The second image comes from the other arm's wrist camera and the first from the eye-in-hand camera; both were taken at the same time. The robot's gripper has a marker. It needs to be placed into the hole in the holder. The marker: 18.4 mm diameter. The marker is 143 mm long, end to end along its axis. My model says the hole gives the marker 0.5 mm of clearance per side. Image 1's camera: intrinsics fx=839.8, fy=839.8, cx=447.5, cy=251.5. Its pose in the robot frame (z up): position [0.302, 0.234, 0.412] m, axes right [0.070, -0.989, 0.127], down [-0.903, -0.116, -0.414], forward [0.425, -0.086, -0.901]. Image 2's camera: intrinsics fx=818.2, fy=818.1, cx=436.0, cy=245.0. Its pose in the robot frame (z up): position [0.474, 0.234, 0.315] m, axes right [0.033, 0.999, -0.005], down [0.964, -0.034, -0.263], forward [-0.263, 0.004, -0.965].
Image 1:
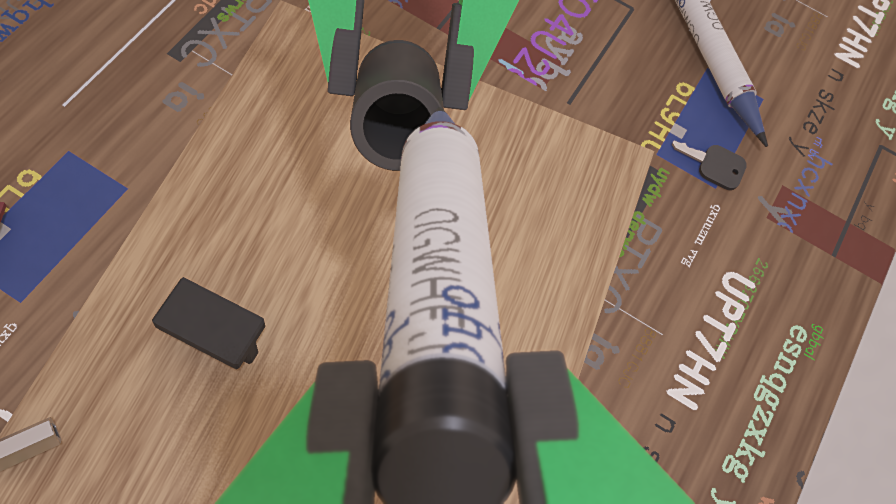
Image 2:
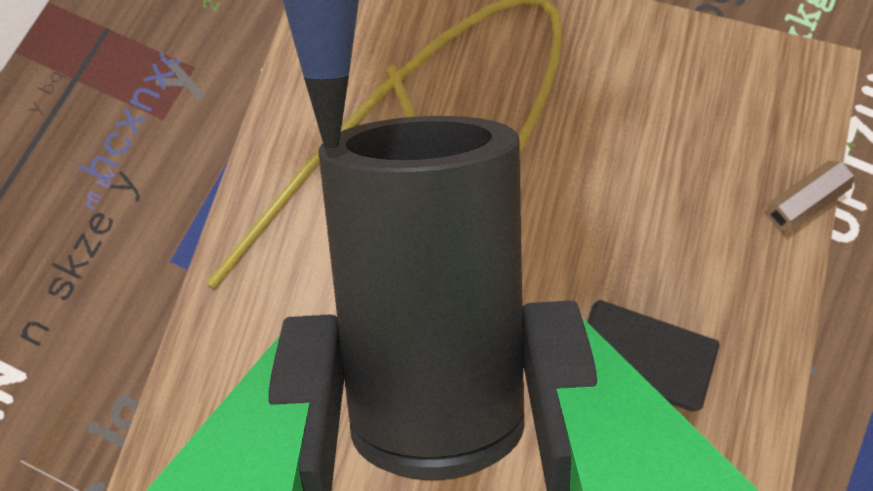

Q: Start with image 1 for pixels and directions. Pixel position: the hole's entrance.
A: (398, 127)

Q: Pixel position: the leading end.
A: (439, 110)

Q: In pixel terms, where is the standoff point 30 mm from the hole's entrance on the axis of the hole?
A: (397, 167)

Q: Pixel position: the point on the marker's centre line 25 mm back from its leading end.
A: (440, 142)

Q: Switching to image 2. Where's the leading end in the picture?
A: (331, 146)

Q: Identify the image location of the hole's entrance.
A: (418, 139)

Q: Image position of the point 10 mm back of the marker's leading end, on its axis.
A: (325, 65)

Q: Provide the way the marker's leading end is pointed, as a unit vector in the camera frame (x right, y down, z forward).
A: [0.02, 0.93, 0.37]

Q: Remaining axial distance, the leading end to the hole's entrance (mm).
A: 1.5 mm

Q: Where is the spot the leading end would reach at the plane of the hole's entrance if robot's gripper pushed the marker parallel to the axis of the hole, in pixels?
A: (332, 158)

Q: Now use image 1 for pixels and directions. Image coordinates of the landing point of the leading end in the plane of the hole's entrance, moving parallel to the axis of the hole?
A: (439, 108)

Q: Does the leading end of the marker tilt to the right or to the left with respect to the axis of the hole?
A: Right

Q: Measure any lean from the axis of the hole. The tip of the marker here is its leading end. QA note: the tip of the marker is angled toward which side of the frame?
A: Right

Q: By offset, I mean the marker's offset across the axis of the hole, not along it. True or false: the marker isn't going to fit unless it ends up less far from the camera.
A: False

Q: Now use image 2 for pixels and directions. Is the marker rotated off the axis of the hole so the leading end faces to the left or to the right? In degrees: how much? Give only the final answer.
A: 2° left

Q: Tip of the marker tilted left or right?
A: Left
